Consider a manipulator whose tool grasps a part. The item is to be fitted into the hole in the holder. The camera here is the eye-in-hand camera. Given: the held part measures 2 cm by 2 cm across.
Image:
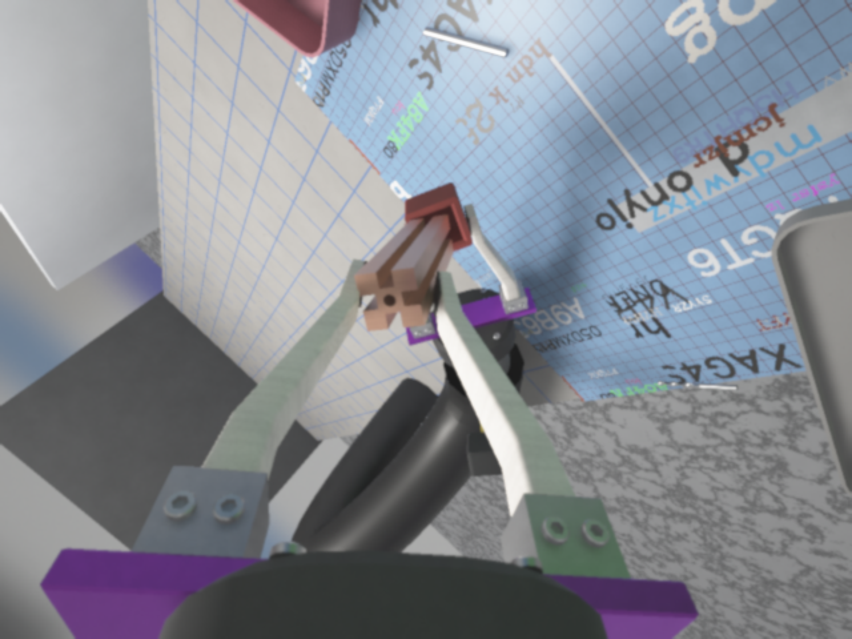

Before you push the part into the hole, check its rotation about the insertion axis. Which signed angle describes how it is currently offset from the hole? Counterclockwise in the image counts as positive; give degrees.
-10°

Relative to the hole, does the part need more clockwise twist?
No.

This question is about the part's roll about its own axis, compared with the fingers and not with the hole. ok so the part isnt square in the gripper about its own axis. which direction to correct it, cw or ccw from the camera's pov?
cw

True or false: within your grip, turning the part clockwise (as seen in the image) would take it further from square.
False

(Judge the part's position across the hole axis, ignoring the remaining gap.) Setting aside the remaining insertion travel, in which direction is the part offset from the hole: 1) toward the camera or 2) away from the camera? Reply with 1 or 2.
1

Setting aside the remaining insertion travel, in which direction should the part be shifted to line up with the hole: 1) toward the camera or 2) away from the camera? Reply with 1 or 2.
2

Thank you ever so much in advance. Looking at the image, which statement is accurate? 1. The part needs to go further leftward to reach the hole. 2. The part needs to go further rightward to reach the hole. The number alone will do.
2

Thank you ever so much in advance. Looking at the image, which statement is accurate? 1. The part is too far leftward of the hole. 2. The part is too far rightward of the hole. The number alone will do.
1

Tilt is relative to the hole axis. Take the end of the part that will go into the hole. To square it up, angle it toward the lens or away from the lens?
Toward the lens

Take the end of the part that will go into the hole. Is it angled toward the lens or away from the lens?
Away from the lens

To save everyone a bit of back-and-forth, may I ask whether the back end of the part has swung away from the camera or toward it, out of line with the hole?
Toward

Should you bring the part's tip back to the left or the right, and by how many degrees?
The left, 9°

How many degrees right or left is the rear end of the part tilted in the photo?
9° left.
